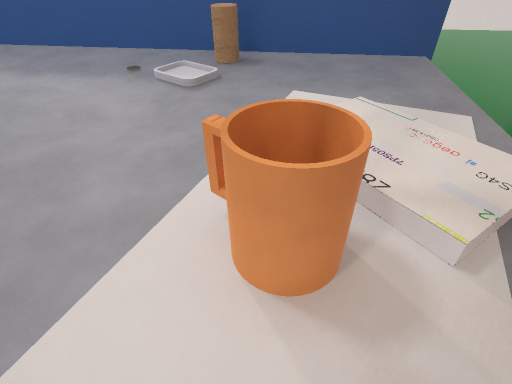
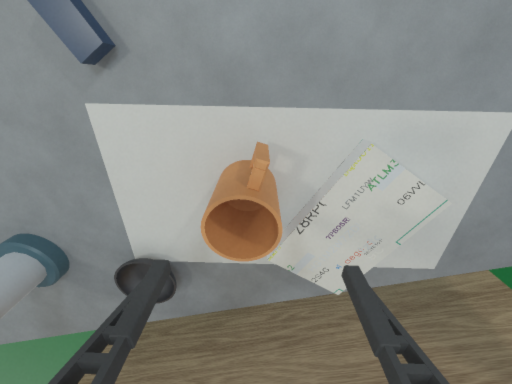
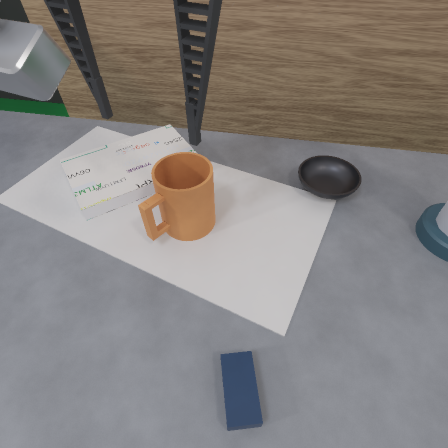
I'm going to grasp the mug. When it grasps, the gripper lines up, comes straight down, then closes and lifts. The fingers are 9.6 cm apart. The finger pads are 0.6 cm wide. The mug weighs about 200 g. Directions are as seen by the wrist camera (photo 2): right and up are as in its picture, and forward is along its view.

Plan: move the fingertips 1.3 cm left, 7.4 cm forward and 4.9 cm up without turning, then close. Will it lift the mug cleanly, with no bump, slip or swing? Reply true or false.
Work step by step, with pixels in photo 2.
Open fingertips: [188, 182] and [294, 185]
Their height above the table: 6.5 cm
Way in: clear.
The fingers overlap it by 2.4 cm from their tips.
Width at the pads: 3.2 cm
Once gripped, the pads press on it head-on.
Weight: about 200 g
Center of mass: [246, 198], 2.8 cm horizontally from the middle of where it's gripped
The pads can hold that.
Answer: true

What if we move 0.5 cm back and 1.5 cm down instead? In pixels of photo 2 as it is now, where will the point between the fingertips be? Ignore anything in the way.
[256, 298]

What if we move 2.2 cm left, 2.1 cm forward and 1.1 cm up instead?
[222, 239]

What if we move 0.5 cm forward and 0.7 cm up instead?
[256, 253]

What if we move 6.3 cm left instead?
[142, 267]
